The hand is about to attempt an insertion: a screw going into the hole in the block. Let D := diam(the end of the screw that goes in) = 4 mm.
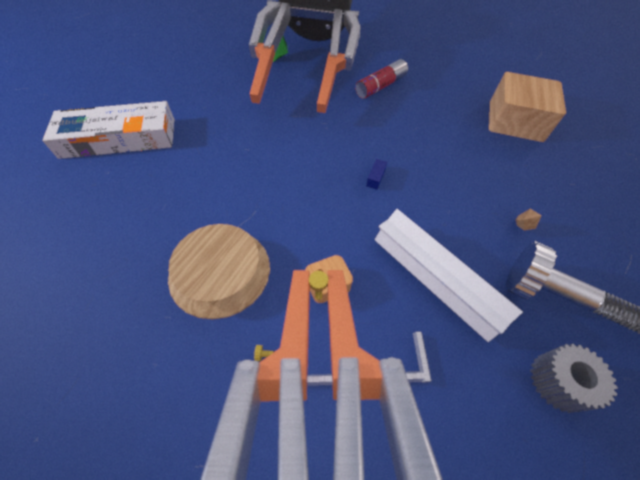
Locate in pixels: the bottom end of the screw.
(318, 296)
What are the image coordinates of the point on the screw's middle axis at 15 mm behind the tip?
(318, 284)
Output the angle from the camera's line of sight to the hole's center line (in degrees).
27
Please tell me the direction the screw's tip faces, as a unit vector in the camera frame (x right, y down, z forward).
[0.00, 0.55, 0.83]
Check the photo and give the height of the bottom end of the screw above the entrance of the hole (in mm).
37.6
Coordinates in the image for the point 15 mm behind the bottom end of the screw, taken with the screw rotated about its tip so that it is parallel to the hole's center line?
(319, 284)
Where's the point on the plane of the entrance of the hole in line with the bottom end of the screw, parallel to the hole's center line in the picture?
(317, 320)
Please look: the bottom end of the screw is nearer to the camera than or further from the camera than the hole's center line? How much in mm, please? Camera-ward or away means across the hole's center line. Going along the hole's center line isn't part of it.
33.9 mm nearer
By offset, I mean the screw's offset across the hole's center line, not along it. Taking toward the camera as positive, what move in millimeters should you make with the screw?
-33.9 mm
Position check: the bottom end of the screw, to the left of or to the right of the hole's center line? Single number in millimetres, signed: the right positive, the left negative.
0.0
